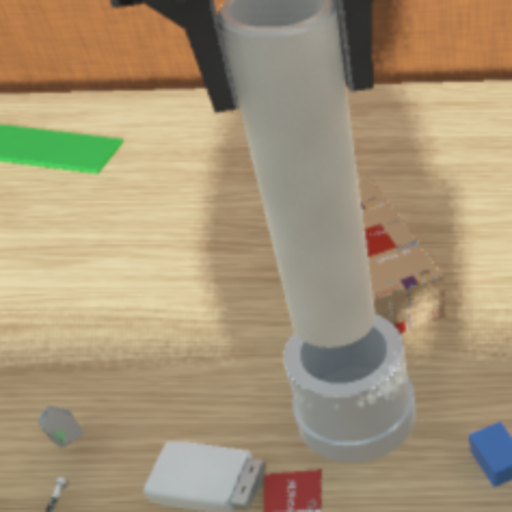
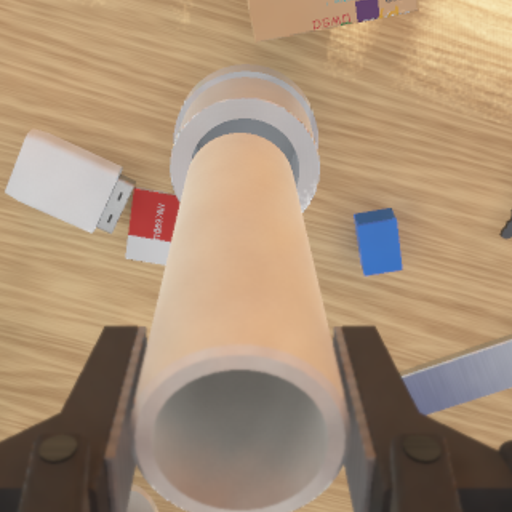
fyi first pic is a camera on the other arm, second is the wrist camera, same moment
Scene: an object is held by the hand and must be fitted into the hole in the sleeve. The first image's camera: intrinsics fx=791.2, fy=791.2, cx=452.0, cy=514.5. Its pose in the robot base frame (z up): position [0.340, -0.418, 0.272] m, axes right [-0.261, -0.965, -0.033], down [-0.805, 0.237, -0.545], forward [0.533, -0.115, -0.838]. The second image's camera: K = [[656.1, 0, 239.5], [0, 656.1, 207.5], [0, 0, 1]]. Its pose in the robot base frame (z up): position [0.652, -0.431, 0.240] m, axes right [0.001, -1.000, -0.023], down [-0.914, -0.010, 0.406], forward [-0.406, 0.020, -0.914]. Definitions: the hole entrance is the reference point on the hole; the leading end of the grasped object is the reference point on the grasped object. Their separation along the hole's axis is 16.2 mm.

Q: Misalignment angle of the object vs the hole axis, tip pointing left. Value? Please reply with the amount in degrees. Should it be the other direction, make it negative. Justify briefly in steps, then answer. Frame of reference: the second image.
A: Tip at (239, 185)
50 mm back along its center line: (239, 258)
If it were straight, that would be at (235, 265)
The difference has a component of 4.5 px right
At about 4.32 px/mm, that's 4.5 / 4.32 = 1.0 mm
Its back end leans asin(1.0 / 50) = 1° that way, so its tip points left
Final answer: 1

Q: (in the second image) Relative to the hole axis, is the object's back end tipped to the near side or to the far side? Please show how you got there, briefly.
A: Tip at (239, 185)
50 mm back along its center line: (239, 258)
If it were straight, that would be at (235, 265)
The difference has a component of 7.2 px to the near side
At about 3.81 px/mm, that's 7.2 / 3.81 = 1.9 mm
Its back end leans asin(1.9 / 50) = 2° that way, so its tip points to the far side
Final answer: Near side

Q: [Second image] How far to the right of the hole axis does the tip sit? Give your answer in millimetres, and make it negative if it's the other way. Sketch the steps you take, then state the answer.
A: Tip at (239, 185), hole at (244, 171)
Gap along the axis ≈ 16.2 mm
Pushed straight in, it lands at (241, 166)
Its miss has a component of 3.8 px left
Scale that way ≈ 3.08 px/mm
Offset = 3.8 / 3.08 = 1.2 mm
Final answer: -1.2
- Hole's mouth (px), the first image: (343, 350)
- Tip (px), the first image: (333, 318)
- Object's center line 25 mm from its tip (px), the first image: (323, 264)
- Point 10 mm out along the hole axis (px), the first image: (339, 332)
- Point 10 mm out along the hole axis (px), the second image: (244, 182)
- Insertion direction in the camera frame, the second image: [0.02, -0.41, 0.91]
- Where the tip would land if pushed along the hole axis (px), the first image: (339, 348)

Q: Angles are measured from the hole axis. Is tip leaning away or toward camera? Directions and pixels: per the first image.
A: toward

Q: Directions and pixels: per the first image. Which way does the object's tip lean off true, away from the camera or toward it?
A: Toward
